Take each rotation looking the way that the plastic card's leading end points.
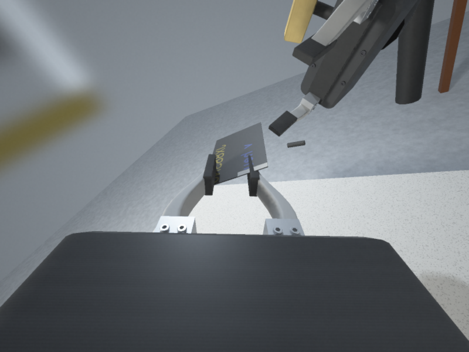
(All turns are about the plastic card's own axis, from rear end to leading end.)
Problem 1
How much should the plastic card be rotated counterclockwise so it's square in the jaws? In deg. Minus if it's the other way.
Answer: -27
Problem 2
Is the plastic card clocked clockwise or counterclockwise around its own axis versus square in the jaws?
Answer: counterclockwise
